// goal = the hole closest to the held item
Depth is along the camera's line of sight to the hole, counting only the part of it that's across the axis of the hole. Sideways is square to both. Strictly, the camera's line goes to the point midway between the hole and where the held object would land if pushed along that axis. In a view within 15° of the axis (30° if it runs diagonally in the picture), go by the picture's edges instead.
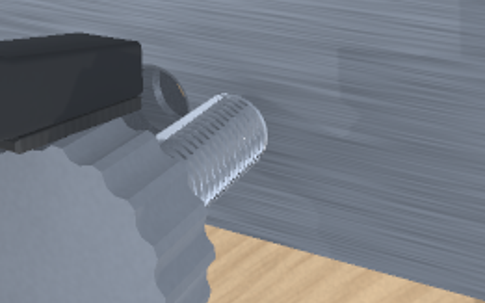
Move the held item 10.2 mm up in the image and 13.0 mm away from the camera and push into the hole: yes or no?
Yes. It's already straight, so go ahead.
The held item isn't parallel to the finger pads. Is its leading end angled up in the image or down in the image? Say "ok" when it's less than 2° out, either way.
ok
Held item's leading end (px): (234, 129)
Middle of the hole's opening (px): (149, 108)
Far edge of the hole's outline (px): (122, 127)
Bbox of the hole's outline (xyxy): [115, 69, 185, 148]
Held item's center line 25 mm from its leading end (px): (161, 186)
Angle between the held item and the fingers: 13.4°
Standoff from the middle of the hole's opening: 2.7 mm
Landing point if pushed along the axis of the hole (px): (240, 124)
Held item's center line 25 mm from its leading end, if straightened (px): (161, 186)
